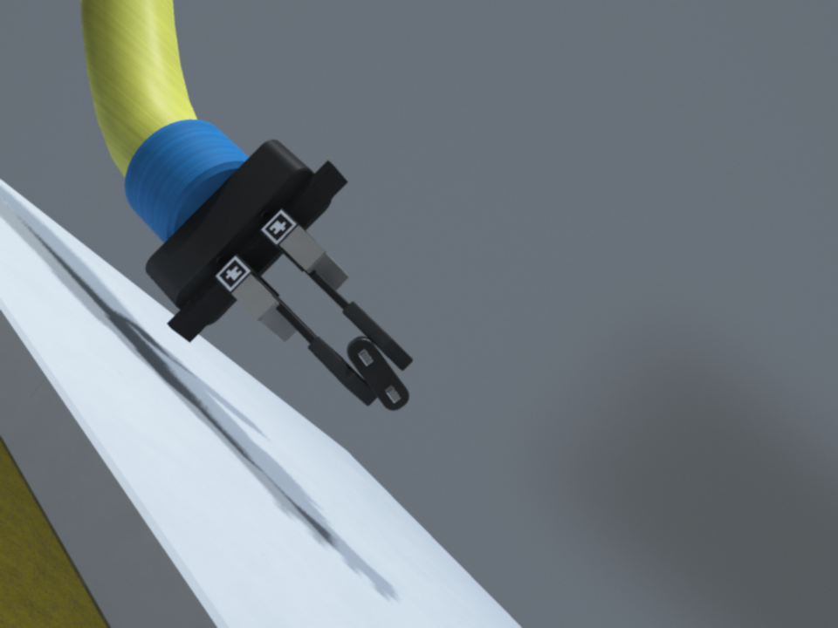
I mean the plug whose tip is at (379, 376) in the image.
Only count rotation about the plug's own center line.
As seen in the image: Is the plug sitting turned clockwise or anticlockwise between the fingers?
Clockwise

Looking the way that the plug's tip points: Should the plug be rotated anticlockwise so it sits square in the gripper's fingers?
No
